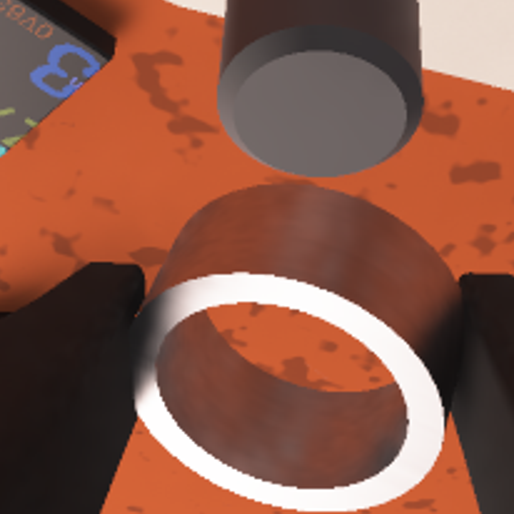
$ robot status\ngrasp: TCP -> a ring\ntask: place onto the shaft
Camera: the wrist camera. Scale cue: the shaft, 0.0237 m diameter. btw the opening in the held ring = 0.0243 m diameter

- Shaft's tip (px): (319, 117)
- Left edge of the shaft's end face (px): (233, 115)
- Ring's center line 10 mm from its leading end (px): (289, 375)
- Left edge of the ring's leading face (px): (169, 277)
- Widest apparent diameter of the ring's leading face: 308 px
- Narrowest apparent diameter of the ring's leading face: 218 px
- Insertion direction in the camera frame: [0.02, -0.72, 0.69]
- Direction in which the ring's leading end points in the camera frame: [0.25, -0.60, 0.76]
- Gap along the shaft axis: 2.74 cm
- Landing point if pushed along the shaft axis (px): (320, 116)
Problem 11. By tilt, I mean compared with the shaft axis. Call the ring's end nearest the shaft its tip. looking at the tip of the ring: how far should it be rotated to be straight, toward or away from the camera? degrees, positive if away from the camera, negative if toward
-7.7°
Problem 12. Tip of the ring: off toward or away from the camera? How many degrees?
Away, 7.7°
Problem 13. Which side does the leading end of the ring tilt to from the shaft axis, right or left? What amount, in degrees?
Right, 13.5 degrees
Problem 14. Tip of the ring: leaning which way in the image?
Right
